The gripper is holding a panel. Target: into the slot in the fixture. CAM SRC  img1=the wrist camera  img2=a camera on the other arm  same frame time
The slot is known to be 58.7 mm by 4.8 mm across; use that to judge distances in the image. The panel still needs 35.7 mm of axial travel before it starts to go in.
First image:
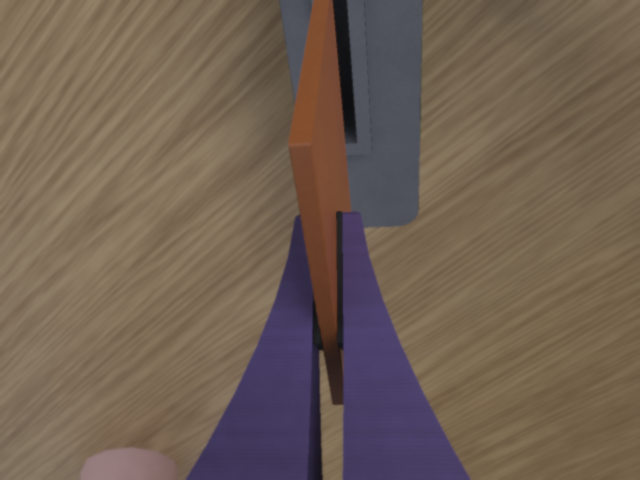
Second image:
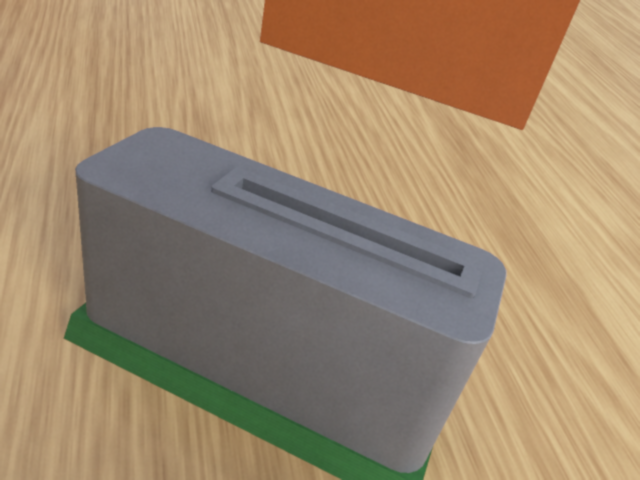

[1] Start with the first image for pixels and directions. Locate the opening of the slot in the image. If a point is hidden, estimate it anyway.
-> [341, 50]
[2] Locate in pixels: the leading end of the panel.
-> [336, 118]
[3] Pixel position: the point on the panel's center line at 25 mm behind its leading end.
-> [332, 187]
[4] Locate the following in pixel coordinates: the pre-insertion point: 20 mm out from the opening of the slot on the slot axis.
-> [339, 86]
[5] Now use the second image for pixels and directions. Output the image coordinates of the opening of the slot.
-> [345, 224]
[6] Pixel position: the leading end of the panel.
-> [386, 82]
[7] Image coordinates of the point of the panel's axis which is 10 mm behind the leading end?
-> [399, 32]
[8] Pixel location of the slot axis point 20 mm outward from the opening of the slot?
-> [364, 150]
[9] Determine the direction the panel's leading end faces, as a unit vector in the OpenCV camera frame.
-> [-0.19, 0.79, 0.58]
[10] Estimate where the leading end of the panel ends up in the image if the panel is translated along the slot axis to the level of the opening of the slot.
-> [347, 225]
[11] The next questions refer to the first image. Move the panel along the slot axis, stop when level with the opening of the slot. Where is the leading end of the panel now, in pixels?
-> [341, 47]
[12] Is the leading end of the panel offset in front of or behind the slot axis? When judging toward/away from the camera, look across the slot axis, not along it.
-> in front
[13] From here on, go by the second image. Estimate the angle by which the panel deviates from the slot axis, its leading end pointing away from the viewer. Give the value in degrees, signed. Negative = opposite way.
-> 0
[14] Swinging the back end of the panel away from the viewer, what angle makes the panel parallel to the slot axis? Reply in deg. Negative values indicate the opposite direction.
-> 0
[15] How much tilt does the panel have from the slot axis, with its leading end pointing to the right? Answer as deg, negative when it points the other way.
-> 0
